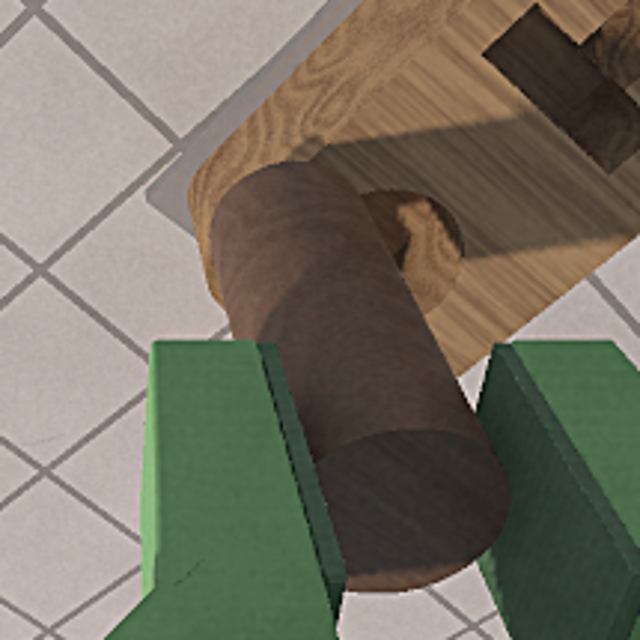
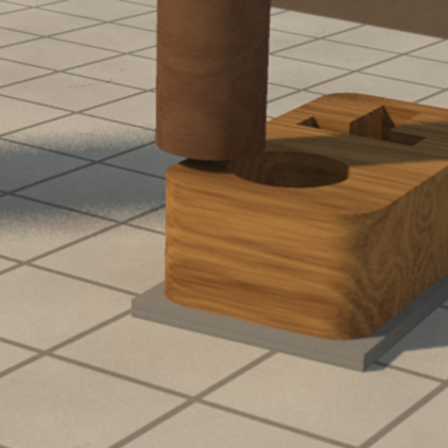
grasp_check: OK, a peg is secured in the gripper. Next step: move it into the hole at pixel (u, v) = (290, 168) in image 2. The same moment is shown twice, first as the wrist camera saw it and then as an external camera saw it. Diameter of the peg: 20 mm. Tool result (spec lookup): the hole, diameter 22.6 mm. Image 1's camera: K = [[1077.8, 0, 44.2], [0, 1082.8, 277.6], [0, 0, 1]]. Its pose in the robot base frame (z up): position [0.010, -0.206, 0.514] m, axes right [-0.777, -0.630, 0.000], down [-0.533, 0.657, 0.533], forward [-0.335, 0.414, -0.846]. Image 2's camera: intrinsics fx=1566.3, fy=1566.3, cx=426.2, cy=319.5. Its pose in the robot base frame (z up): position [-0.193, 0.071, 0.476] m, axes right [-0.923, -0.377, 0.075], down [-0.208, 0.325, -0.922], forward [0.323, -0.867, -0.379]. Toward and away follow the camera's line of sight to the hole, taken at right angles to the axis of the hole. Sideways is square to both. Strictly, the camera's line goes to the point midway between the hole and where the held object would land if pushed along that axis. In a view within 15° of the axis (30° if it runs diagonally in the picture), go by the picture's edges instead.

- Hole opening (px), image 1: [377, 264]
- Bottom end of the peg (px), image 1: [287, 231]
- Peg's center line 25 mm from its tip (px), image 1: [331, 346]
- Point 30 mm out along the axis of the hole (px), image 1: [449, 408]
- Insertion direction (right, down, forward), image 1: [0.00, -0.53, 0.85]
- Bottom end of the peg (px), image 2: [210, 144]
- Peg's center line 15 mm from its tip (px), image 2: [212, 63]
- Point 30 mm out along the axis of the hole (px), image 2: [297, 4]
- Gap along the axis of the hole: 2.8 mm
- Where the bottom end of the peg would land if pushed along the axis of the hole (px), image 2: [210, 158]
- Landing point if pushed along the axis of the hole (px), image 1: [282, 220]
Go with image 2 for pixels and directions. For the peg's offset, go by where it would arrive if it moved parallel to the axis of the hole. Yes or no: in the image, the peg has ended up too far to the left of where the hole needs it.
Yes
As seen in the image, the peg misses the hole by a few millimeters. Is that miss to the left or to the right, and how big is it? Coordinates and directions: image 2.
To the left, 14.5 mm
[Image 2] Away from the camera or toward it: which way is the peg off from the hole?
away
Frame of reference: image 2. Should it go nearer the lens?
Yes
